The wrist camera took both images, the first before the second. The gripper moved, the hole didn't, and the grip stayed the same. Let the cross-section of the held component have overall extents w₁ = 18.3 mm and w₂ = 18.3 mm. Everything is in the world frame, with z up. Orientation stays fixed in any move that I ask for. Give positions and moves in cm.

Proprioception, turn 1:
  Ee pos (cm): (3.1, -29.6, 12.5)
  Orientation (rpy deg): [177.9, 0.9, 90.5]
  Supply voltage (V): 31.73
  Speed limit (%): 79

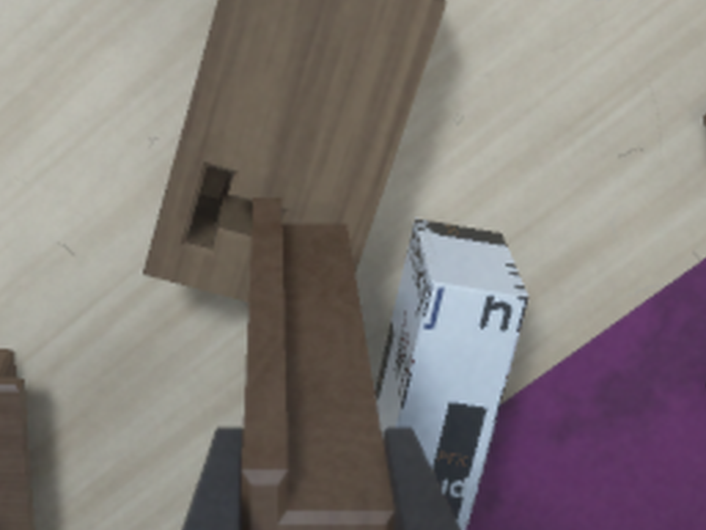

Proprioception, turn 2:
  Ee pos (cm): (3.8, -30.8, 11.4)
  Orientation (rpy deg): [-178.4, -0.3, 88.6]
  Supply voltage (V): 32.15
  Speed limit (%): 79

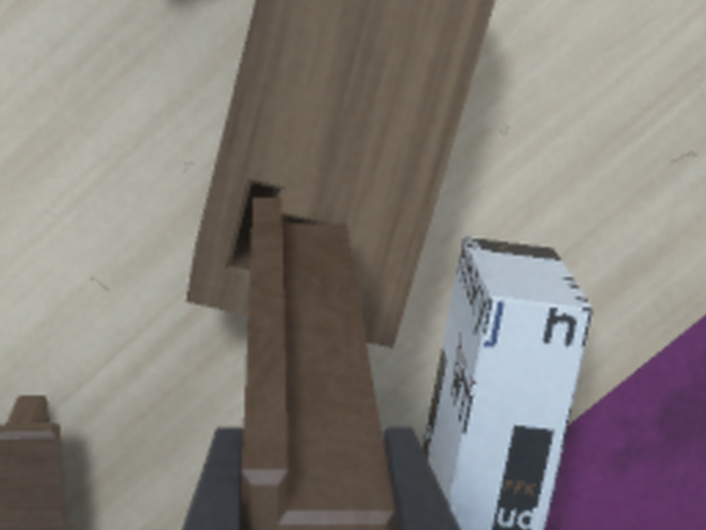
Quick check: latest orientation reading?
[-178.4, -0.3, 88.6]
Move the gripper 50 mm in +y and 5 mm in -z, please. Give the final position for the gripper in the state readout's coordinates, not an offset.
(3.8, -25.8, 10.9)
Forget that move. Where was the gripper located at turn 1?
(3.1, -29.6, 12.5)
